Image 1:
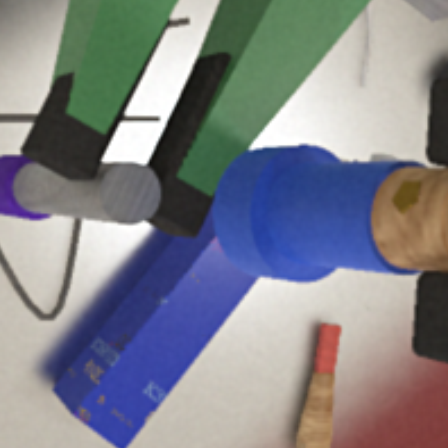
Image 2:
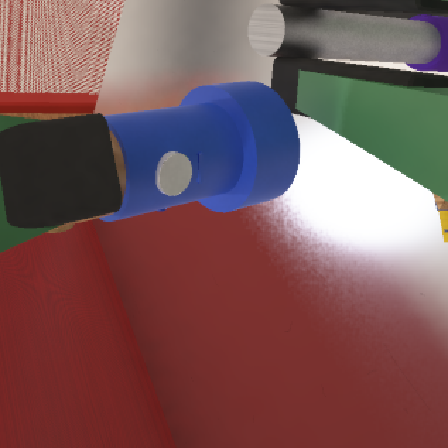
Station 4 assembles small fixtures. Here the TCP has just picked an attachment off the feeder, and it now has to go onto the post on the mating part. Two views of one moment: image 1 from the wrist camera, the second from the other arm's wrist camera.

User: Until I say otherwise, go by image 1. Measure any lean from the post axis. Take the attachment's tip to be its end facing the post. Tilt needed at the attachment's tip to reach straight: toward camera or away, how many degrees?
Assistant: Away, 6°
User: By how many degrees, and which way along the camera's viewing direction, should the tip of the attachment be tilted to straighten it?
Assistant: 6° away from the camera
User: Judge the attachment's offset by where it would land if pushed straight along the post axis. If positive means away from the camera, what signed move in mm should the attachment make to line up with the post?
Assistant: -21 mm
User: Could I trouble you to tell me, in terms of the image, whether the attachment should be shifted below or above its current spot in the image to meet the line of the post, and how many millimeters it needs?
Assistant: Above, 1 mm
